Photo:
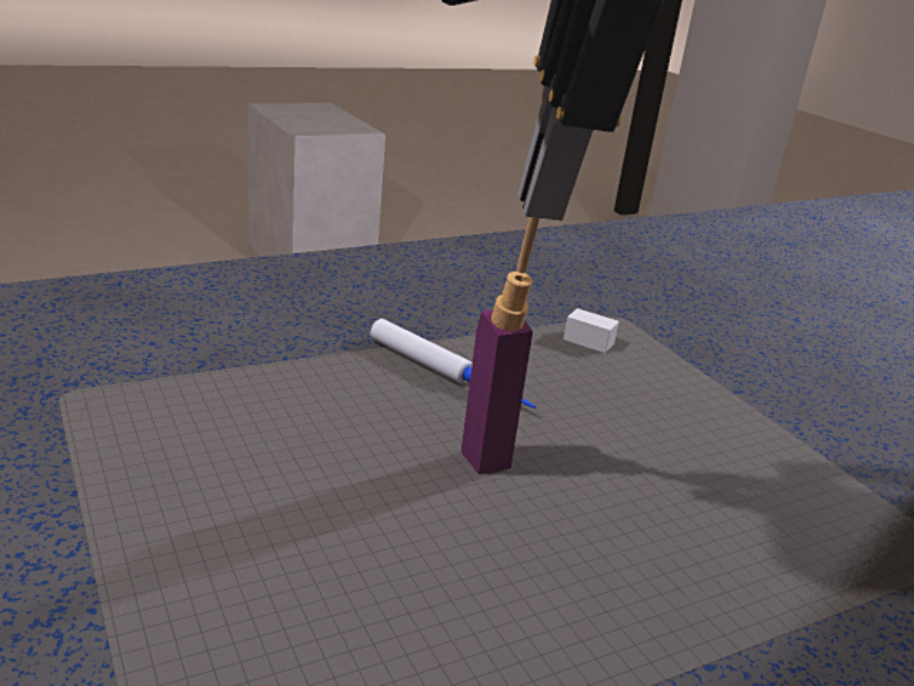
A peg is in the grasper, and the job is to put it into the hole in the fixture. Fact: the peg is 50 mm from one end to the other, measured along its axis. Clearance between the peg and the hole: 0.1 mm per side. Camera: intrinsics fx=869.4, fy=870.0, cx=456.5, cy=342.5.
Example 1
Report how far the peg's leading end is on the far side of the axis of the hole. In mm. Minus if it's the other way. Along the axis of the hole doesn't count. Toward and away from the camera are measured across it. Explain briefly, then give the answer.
Tip at [521, 270], hole at [520, 278]
Gap along the axis ≈ 3.9 mm
Pushed straight in, it lands at [519, 277]
Its miss has a component of 0.8 px away from the camera
Scale that way ≈ 1.17 px/mm
Offset = 0.8 / 1.17 = 0.7 mm
=> 0.7
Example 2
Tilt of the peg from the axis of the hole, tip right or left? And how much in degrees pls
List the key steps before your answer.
Tip at [521, 270]
20 mm back along its center line: [529, 236]
If it were straight, that would be at [532, 233]
The difference has a component of 1.6 px left
At about 2.24 px/mm, that's 1.6 / 2.24 = 0.7 mm
Its tail end leans asin(0.7 / 20) = 2° that way, so its tip points right
=> Right, 2°
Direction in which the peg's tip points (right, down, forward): [-0.14, 0.70, 0.70]
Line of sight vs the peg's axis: 51°
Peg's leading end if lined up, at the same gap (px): [522, 271]
